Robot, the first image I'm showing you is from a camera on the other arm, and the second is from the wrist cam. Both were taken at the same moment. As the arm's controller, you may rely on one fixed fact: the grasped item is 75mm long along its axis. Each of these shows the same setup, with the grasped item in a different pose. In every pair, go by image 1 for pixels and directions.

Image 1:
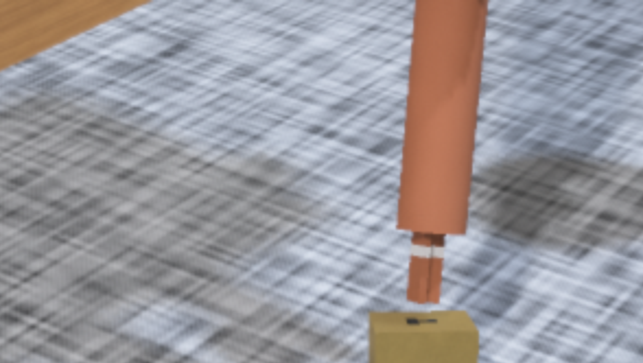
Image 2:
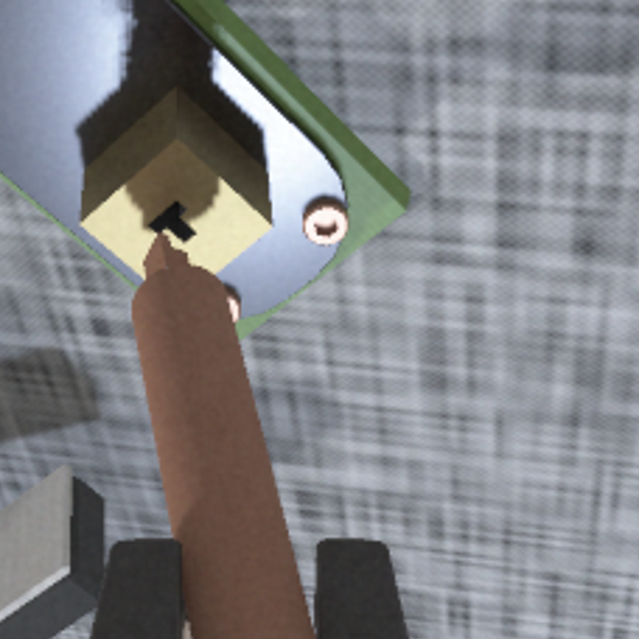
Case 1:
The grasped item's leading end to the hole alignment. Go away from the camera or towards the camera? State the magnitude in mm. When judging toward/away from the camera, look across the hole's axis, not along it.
1.6 mm away

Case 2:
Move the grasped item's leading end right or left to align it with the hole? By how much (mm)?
0.4 mm left
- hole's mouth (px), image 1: (421, 321)
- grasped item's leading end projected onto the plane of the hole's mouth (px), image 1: (424, 323)
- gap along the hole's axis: 3.2 mm

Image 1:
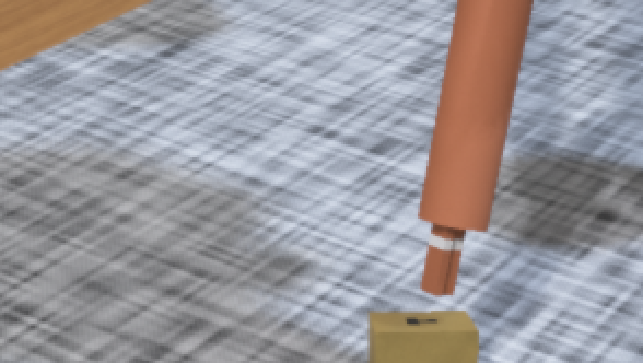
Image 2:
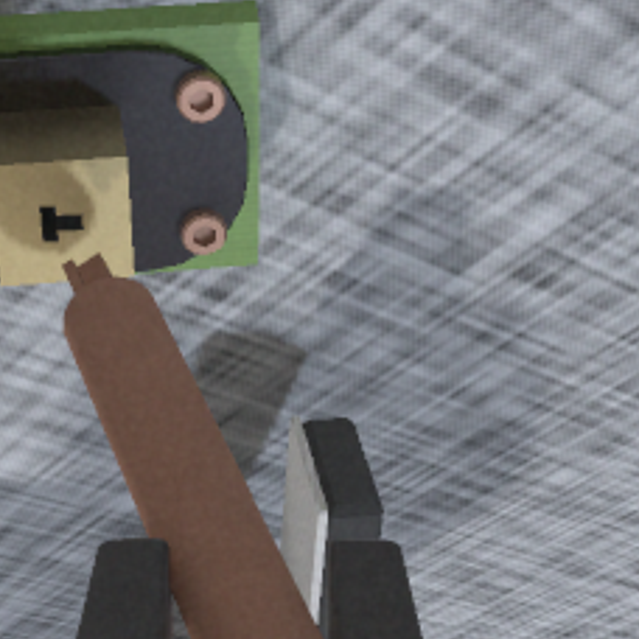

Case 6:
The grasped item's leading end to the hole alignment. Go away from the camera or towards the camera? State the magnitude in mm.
2.6 mm away

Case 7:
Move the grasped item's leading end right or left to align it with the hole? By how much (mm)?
2.5 mm left
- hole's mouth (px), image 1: (421, 321)
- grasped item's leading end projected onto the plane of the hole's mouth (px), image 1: (438, 325)
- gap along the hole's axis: 4.6 mm
